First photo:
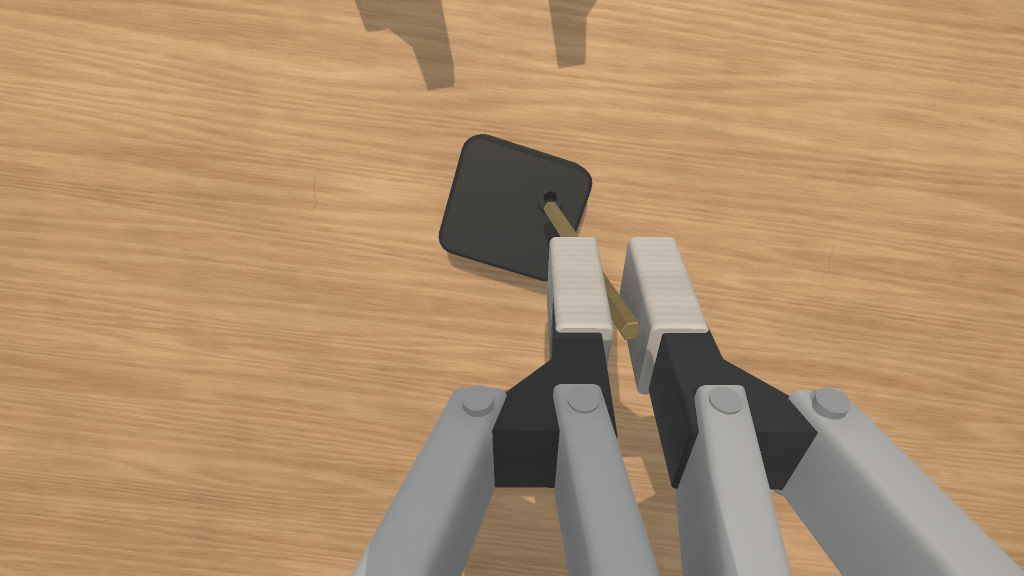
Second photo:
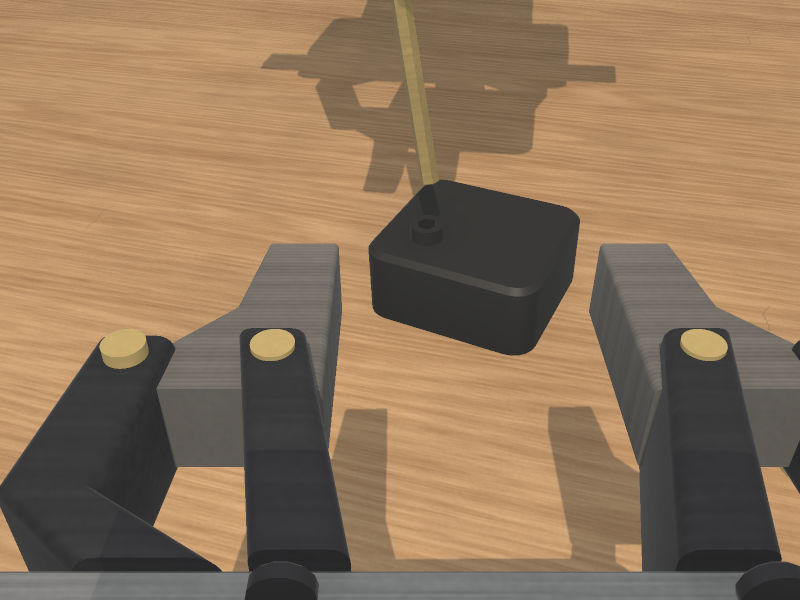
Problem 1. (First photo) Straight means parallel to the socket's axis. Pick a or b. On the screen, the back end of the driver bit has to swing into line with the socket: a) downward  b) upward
b
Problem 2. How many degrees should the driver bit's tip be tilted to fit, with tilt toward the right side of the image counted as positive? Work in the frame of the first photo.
9.8°
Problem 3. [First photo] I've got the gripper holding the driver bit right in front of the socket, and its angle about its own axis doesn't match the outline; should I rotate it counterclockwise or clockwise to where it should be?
Rotate it 17.1° clockwise.
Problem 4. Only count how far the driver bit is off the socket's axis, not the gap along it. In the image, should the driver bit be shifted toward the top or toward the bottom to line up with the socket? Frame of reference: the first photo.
Toward the top
